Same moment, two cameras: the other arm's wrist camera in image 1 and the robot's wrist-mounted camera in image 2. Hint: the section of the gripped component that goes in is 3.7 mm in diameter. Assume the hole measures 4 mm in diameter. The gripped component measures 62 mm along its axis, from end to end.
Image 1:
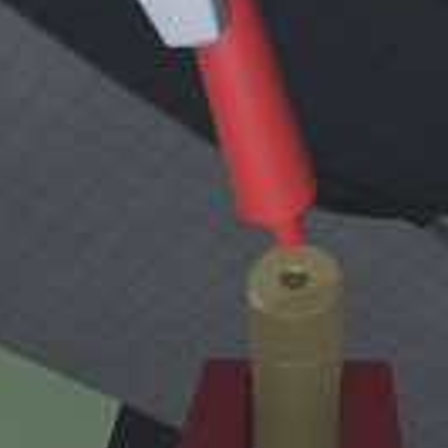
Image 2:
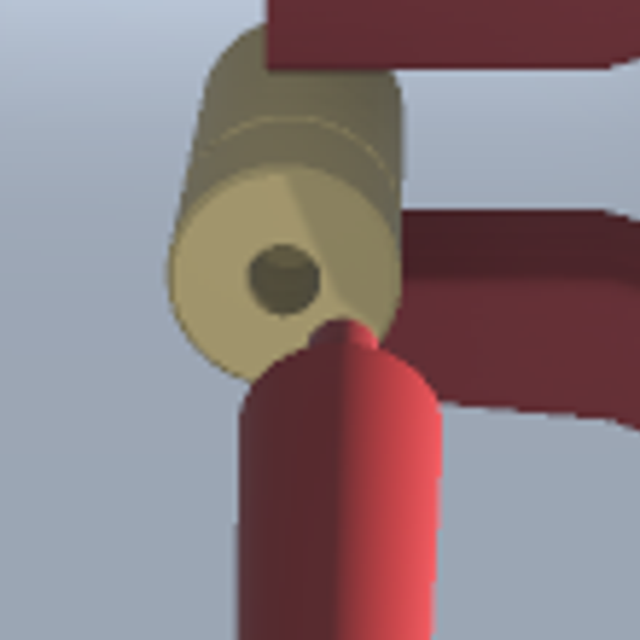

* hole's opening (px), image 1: (294,277)
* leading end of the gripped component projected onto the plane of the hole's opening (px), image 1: (293,298)
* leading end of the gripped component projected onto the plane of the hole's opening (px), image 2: (346,276)

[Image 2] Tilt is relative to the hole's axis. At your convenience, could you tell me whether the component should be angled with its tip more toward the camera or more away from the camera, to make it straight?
Away

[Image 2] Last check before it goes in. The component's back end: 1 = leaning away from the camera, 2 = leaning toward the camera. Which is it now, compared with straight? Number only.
1

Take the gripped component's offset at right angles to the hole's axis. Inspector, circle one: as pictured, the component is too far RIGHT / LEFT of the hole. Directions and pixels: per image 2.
Right

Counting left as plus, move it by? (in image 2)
3 mm
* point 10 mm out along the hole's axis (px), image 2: (275,349)
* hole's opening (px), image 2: (283,280)
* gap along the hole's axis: 10 mm
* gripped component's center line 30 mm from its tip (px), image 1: (228,35)
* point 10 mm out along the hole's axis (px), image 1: (292,218)
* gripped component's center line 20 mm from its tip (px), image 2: (335,591)
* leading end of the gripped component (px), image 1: (291,240)
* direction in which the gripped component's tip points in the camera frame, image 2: [0.02, -0.42, 0.91]
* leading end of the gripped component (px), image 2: (342,343)
